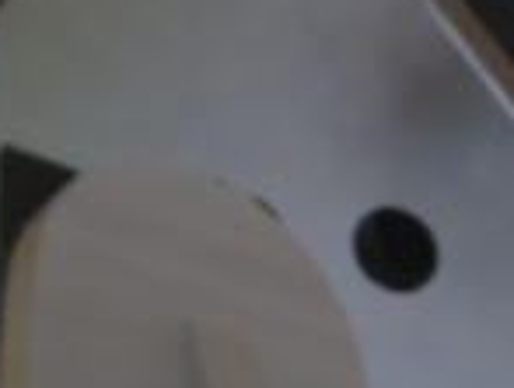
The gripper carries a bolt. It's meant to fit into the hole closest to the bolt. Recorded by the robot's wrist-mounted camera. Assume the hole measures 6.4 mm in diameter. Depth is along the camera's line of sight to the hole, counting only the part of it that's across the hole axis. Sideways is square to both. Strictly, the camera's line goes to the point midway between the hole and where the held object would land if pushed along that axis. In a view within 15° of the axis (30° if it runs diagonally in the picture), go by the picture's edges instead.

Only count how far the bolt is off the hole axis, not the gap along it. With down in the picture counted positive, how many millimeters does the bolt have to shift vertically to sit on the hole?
6.4 mm
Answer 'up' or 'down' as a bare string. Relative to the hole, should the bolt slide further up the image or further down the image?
down
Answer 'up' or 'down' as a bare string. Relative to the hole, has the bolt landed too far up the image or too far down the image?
up
